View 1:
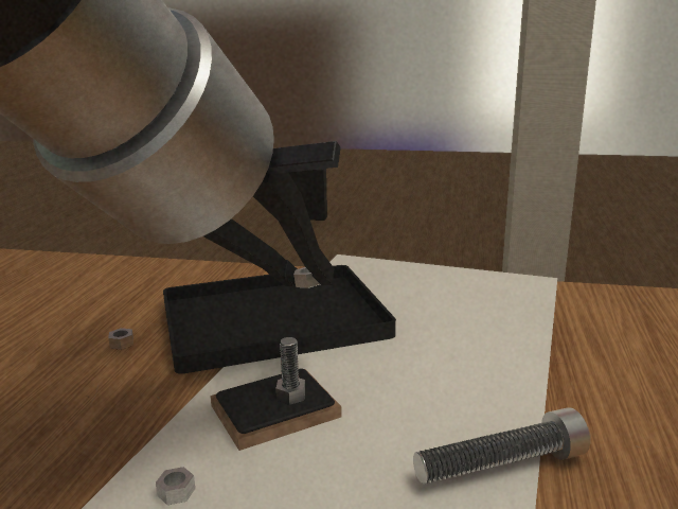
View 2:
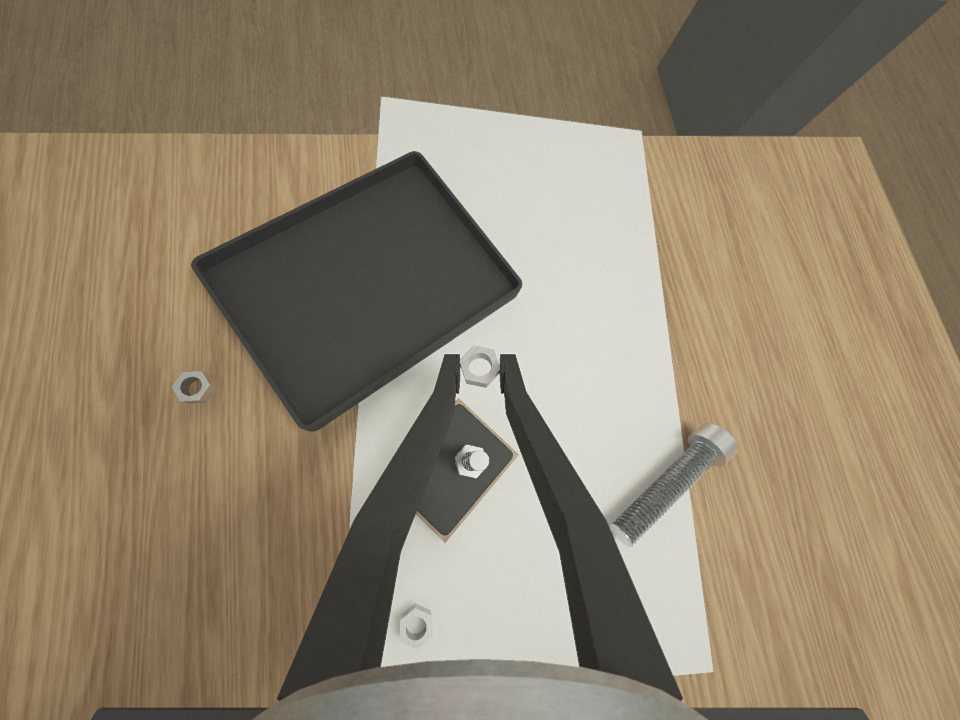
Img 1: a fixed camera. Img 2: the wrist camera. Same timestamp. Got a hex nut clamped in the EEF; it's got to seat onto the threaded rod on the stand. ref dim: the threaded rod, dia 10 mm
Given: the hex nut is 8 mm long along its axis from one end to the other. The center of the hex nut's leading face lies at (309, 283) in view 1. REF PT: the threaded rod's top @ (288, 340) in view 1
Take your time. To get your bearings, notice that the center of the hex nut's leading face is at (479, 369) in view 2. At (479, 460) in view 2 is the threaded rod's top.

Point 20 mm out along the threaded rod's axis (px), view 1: (286, 309)
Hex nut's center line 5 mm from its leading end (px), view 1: (308, 275)
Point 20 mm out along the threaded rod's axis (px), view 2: (486, 460)
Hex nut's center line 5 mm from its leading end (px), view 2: (479, 366)
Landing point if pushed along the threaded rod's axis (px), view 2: (474, 378)
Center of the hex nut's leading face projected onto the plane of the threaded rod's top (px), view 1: (310, 311)

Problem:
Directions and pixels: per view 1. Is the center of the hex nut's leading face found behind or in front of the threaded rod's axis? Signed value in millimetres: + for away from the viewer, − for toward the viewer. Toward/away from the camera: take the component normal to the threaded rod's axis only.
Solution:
+38

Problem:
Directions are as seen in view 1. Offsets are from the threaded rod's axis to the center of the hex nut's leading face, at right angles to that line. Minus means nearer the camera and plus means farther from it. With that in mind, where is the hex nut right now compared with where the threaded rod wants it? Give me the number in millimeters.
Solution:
+38 mm

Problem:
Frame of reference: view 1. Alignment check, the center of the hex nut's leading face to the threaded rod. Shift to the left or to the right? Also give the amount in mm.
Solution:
Left, 14 mm

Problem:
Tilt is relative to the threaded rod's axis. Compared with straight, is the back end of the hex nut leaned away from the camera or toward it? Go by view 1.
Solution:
Away from the camera

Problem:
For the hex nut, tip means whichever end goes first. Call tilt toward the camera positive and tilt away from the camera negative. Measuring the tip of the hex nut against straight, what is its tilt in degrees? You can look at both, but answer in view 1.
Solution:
+6°
